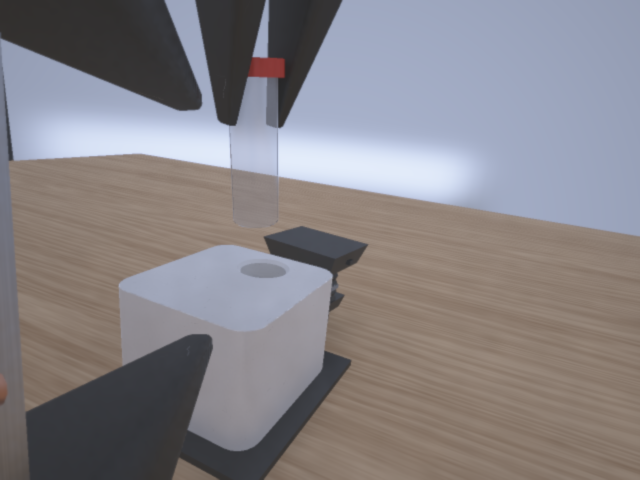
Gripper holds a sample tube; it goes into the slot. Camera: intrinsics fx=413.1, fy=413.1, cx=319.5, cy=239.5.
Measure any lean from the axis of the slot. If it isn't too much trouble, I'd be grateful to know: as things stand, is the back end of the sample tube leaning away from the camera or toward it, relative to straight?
Toward
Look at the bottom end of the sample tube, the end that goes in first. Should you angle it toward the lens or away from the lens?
toward
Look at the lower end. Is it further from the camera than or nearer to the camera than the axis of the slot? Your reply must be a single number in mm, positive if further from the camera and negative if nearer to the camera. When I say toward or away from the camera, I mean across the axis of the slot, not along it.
-2
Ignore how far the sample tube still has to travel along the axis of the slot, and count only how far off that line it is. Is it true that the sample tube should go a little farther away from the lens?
Yes
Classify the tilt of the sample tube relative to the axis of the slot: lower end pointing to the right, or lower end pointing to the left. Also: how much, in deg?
right, 4.1 degrees
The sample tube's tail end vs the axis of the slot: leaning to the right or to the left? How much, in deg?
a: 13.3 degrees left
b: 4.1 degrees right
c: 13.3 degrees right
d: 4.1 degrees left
d
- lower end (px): [256, 221]
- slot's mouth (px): [263, 267]
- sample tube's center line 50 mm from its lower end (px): [253, 119]
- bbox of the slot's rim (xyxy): [240, 259, 286, 276]
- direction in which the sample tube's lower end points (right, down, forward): [-0.03, 0.93, 0.38]
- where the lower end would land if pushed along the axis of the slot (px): [253, 268]
